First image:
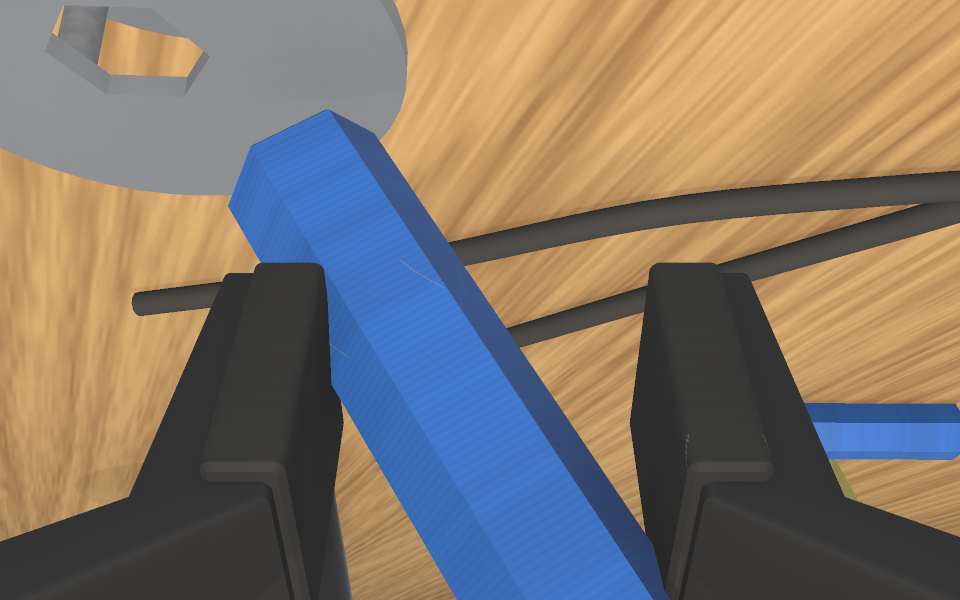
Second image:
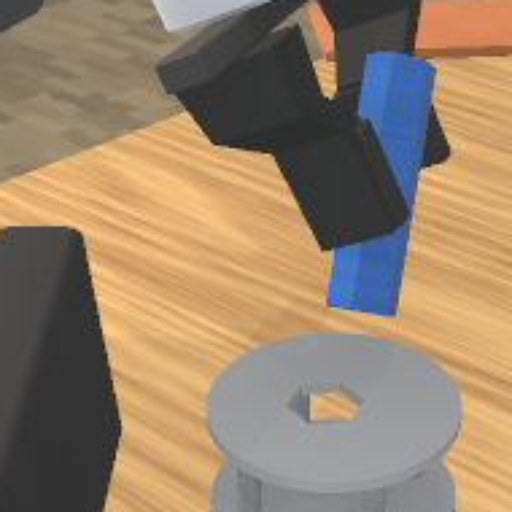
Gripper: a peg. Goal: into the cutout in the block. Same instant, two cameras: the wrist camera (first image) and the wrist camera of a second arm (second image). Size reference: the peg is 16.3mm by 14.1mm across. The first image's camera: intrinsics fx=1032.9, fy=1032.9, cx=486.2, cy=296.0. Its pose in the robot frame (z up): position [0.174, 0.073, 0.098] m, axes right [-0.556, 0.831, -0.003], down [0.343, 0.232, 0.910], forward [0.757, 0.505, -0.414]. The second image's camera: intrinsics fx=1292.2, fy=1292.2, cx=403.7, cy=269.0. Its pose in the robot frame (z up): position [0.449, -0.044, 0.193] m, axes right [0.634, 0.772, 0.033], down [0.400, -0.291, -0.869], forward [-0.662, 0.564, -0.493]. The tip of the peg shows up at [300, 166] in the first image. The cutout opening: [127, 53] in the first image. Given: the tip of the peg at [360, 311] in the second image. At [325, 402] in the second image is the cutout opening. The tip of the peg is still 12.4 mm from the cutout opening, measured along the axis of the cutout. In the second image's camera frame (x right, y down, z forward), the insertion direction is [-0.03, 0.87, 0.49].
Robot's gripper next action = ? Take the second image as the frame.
Swing the peg's tail end 9 deg left and 30 deg to the near side, pivoting on its tip. Roll it 3 deg clockwise, as seen from its tail end. Shift the peg 7.5 mm left and 17.0 mm to the near side. Then slide it straight in.

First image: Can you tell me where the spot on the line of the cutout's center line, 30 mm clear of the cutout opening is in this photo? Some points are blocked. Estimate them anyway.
[79, 322]

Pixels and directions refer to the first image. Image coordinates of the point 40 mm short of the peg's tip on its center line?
[514, 506]

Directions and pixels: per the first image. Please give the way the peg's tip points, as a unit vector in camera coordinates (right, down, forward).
[-0.52, -0.77, 0.37]

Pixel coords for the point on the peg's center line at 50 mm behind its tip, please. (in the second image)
[397, 88]

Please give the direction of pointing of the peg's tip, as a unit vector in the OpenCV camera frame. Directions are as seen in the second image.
[-0.16, 0.99, -0.02]

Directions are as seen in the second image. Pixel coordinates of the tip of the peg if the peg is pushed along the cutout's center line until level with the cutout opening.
[359, 358]

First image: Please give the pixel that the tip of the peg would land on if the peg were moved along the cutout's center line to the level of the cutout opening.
[309, 63]

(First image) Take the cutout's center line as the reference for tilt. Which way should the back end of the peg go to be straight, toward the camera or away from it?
Away from the camera, by 12°.

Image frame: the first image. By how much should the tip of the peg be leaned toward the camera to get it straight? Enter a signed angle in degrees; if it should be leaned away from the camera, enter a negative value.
12°
